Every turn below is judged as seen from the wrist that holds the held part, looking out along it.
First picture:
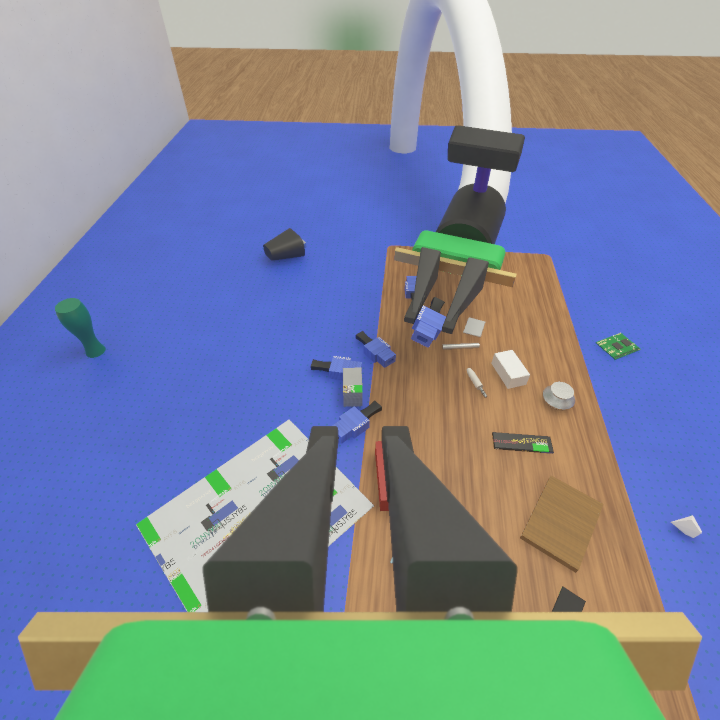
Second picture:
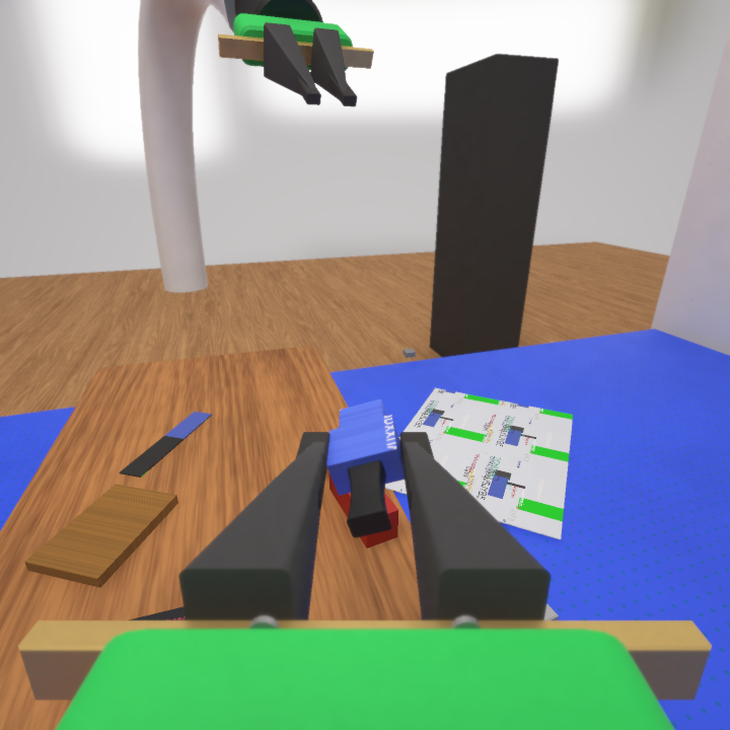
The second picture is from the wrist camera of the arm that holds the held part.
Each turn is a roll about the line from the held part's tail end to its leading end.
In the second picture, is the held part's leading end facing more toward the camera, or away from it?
Away

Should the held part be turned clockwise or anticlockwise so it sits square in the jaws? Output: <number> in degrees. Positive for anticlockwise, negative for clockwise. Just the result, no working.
-16

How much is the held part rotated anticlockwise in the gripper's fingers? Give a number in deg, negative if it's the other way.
16
